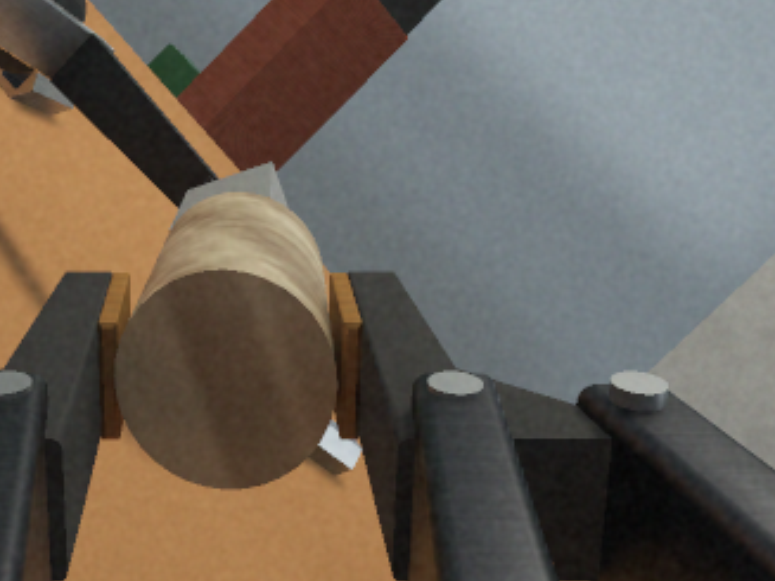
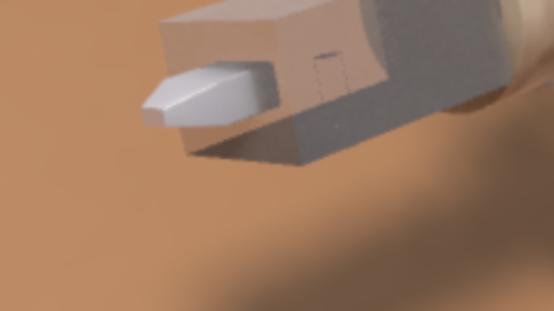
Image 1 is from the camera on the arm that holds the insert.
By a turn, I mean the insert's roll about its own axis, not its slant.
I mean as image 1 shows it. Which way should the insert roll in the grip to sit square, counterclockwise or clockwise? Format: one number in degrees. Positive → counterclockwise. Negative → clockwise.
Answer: -19
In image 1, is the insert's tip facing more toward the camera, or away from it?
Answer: away
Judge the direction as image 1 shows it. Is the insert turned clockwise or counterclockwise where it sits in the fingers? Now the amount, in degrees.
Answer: counterclockwise, 19°
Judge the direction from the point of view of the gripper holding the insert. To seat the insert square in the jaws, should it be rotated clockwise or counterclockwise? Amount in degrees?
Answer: clockwise, 19°
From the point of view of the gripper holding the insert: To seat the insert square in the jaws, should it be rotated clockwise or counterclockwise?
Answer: clockwise
